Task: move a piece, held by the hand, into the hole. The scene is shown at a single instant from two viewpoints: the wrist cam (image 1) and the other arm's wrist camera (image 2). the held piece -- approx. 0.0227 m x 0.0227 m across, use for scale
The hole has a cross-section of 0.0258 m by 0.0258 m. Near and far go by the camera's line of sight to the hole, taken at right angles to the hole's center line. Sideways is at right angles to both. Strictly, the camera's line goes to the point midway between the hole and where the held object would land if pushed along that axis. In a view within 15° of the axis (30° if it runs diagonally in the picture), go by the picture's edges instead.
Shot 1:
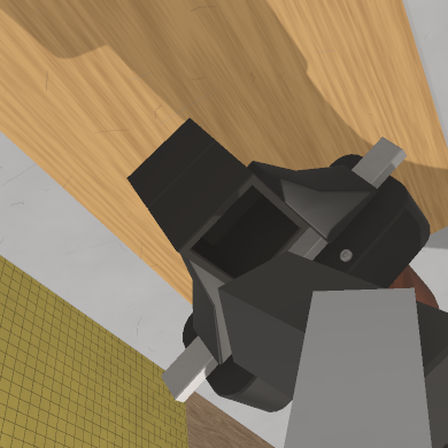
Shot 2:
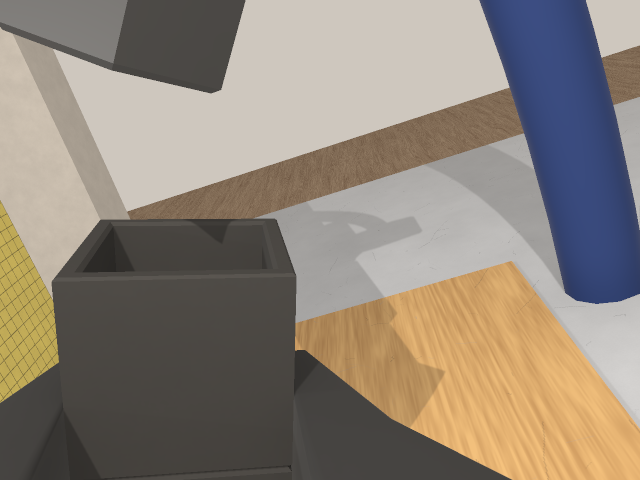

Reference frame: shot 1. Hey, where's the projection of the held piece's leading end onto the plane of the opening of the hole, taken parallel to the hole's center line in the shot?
[222, 257]
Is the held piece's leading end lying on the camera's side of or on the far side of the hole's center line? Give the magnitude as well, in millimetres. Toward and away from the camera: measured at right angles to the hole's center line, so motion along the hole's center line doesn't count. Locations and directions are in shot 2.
Far side, 3.7 mm
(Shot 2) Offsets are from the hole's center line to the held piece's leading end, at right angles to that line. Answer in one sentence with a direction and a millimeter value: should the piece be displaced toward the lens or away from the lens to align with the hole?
It should be displaced 3.7 mm toward the lens.
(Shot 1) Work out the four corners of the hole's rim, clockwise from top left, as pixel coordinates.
[253, 185], [300, 228], [246, 287], [191, 249]
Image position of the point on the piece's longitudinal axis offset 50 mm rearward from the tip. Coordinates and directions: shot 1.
[400, 374]
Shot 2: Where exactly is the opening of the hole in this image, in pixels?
[184, 242]
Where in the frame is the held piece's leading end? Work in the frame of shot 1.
[259, 303]
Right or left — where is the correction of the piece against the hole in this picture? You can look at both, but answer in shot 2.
Right
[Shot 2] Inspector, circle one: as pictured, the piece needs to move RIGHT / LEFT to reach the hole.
Right
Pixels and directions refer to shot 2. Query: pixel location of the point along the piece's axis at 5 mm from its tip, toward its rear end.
[121, 29]
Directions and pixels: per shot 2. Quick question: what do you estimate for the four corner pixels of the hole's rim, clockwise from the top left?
[113, 222], [262, 221], [273, 267], [79, 271]
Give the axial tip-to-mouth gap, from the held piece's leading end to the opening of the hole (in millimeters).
26.6 mm
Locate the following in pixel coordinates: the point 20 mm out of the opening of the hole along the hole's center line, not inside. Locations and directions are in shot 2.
[180, 112]
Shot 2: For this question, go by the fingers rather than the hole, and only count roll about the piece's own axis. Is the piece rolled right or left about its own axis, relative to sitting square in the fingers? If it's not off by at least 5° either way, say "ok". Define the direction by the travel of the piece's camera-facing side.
ok
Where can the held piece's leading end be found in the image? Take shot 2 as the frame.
[113, 63]
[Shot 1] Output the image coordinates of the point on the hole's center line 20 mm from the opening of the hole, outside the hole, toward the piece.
[278, 269]
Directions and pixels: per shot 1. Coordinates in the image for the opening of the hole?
[249, 238]
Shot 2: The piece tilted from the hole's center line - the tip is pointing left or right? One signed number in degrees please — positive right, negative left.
-16
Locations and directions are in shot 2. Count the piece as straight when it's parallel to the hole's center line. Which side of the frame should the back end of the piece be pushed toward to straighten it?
Left
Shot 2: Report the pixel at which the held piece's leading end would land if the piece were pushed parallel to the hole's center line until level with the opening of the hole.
[123, 238]
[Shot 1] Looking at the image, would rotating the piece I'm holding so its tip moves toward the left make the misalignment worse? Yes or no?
Yes
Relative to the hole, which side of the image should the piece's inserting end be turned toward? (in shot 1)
Right
